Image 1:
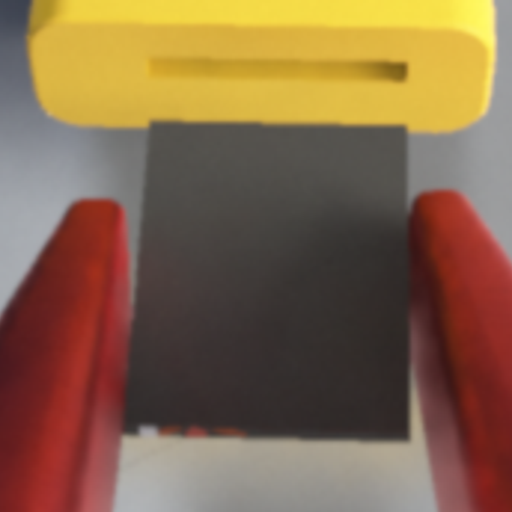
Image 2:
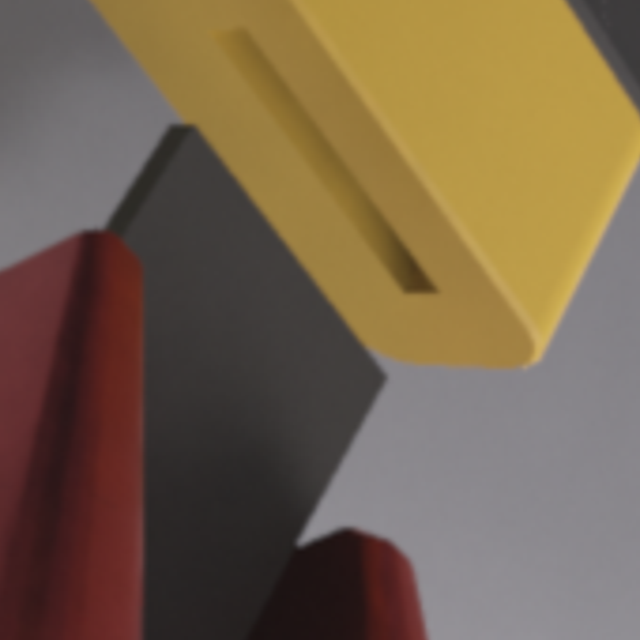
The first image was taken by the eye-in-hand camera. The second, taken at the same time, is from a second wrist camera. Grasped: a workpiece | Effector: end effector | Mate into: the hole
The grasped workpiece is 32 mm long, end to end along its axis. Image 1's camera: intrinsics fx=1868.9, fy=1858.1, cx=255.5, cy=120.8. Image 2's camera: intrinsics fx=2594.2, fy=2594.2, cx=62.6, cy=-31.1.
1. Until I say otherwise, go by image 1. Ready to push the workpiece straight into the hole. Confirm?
Yes. It's lined up and straight, so guide it straight in.
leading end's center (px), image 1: (278, 127)
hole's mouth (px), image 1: (276, 69)
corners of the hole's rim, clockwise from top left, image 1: (144, 57), (408, 61), (406, 82), (147, 77)
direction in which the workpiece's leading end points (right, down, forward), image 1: [0.04, -0.80, 0.60]
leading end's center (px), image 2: (283, 252)
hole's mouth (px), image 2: (327, 165)
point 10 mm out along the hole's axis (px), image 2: (258, 284)
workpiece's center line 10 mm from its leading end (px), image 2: (210, 376)
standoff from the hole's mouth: 7.0 mm
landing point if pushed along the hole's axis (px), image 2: (331, 170)
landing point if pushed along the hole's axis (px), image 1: (280, 69)
